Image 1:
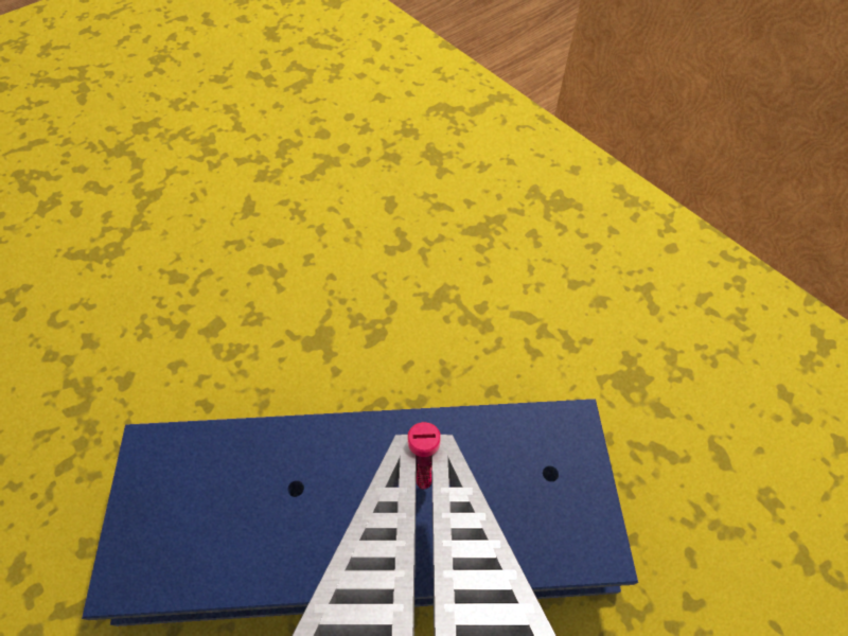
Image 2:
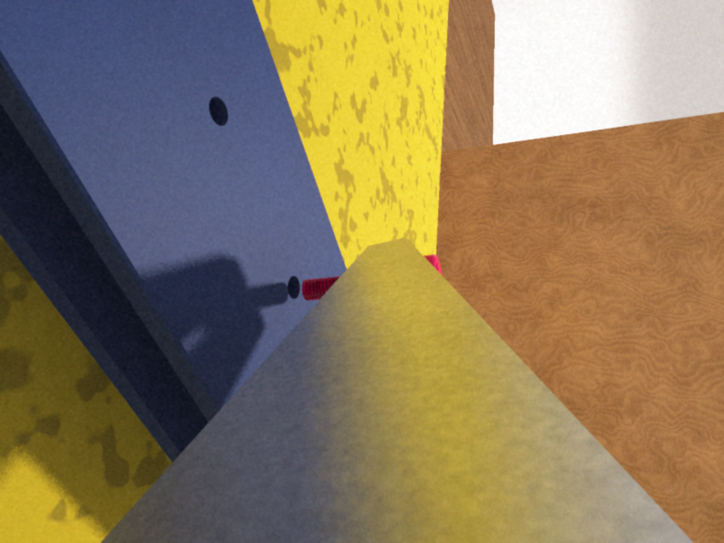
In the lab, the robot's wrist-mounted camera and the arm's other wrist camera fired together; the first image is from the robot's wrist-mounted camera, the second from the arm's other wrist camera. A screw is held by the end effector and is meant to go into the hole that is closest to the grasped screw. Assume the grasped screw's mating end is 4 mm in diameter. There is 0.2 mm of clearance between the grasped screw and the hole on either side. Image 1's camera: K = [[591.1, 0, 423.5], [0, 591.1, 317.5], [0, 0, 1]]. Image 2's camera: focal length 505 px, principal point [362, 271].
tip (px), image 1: [423, 482]
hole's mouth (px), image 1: [424, 481]
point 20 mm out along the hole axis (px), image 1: [424, 455]
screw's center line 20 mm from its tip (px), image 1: [424, 445]
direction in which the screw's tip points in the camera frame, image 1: [0.00, 0.64, 0.77]
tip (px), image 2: [305, 290]
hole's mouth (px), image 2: [293, 287]
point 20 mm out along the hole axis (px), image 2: [393, 284]
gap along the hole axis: 0.32 cm
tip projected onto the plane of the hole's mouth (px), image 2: [290, 290]
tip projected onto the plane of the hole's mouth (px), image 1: [423, 485]
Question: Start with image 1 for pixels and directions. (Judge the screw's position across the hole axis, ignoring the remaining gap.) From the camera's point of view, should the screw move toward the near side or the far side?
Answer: Toward the far side.
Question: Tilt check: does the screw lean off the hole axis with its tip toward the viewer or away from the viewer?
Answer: toward
